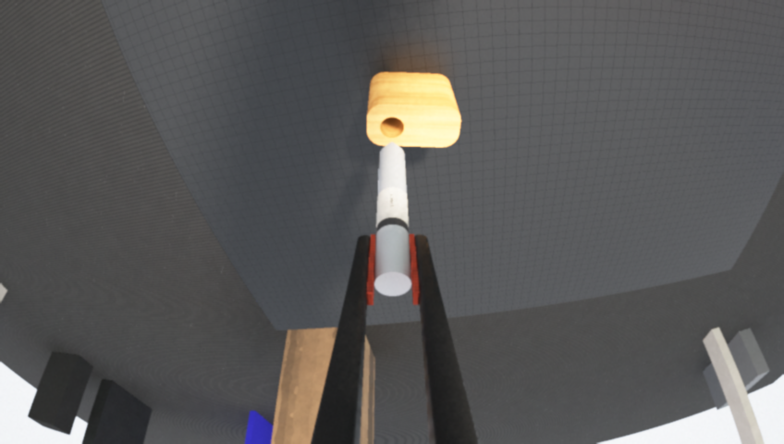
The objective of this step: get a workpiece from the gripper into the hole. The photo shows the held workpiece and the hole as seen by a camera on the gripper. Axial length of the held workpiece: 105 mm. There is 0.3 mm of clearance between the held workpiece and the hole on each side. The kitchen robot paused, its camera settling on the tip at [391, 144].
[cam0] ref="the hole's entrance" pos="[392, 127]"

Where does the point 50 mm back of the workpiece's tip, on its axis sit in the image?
[392, 196]
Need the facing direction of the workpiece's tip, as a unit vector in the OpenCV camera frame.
[0.00, -0.65, 0.76]
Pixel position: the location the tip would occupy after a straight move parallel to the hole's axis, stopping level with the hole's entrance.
[391, 135]
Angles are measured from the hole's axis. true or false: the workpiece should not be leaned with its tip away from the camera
true
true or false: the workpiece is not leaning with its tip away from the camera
false
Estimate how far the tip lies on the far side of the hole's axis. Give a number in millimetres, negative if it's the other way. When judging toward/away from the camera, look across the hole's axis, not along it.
5.2
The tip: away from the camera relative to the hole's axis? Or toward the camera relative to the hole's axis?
Away
